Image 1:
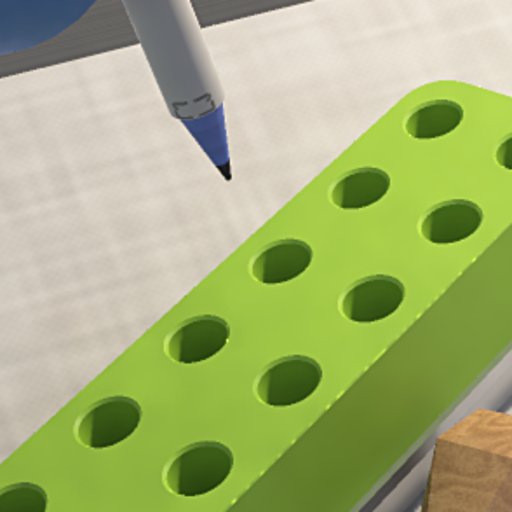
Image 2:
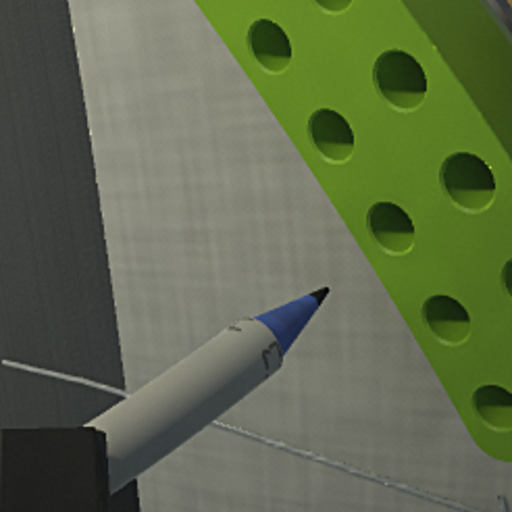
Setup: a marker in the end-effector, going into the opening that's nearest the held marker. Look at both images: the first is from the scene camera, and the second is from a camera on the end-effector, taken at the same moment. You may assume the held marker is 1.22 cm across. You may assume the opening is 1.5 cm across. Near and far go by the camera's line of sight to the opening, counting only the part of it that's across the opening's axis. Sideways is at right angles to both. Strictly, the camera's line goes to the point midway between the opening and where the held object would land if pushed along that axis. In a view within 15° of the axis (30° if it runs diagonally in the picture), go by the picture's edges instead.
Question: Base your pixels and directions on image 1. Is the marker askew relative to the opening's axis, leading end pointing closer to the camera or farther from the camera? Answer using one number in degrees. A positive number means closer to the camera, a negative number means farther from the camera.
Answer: 1

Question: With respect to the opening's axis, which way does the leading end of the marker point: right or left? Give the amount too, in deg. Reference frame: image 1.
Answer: 2 deg right

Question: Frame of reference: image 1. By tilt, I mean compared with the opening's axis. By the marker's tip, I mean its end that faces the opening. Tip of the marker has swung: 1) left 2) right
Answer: 2
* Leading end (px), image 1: (228, 179)
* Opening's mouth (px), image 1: (287, 380)
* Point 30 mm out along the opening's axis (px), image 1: (251, 285)
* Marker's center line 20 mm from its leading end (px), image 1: (198, 103)
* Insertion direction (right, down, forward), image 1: [0.21, 0.71, 0.67]
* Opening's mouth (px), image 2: (467, 183)
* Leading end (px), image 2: (327, 289)
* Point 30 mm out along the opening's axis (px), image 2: (406, 240)
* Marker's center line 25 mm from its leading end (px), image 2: (242, 357)
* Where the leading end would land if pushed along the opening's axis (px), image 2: (463, 169)
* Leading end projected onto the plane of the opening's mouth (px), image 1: (300, 373)

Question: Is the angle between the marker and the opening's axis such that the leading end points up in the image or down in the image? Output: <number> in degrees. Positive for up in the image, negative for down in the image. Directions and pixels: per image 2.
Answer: 1
